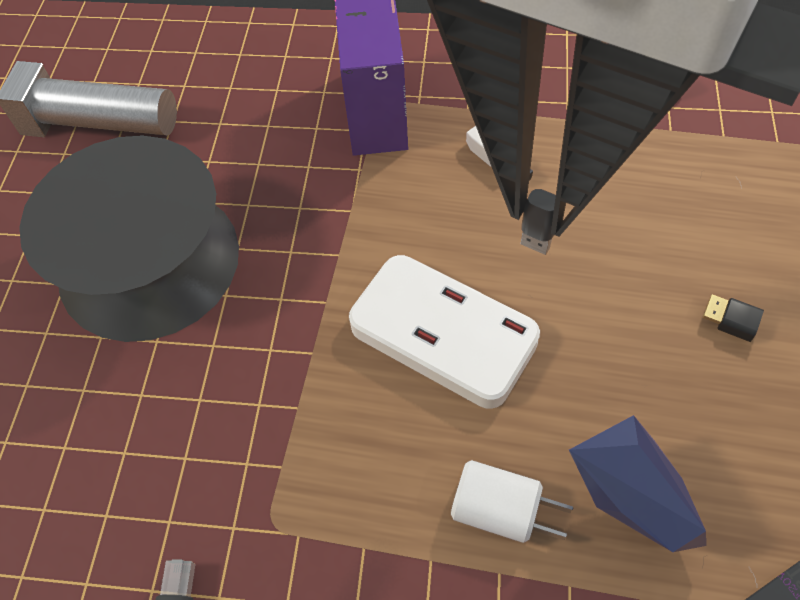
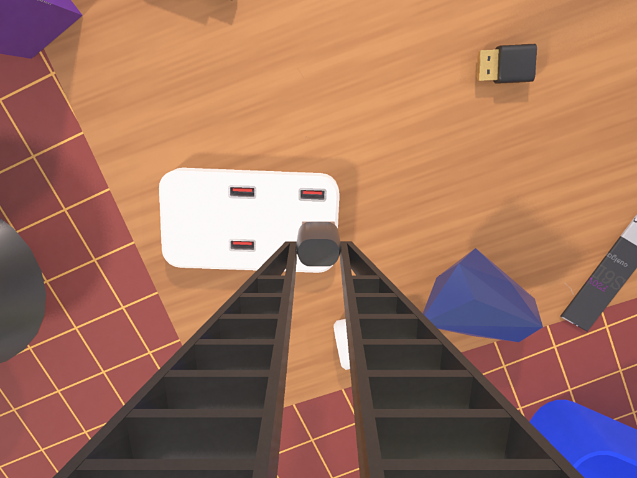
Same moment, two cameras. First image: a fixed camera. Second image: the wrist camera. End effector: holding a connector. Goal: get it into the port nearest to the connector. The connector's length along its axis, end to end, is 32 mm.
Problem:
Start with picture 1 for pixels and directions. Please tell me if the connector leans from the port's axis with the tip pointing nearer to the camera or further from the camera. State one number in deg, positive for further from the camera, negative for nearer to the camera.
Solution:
0
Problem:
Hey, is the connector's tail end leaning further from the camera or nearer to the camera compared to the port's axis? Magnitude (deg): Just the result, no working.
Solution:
0°
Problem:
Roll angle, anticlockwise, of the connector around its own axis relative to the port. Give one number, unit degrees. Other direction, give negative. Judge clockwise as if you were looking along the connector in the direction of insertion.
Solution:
2
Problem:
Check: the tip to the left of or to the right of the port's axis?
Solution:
Right
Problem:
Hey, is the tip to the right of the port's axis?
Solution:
Yes
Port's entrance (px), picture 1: (514, 326)
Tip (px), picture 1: (535, 246)
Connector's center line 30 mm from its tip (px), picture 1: (543, 203)
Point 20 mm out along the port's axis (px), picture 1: (517, 306)
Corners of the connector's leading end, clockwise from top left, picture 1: (524, 236), (550, 247), (545, 255), (520, 244)
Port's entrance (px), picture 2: (312, 194)
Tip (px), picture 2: (318, 227)
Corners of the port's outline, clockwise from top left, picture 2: (300, 189), (324, 190), (324, 199), (300, 198)
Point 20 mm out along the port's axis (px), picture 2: (312, 202)
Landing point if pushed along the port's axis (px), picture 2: (317, 192)
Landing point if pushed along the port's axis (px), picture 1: (519, 326)
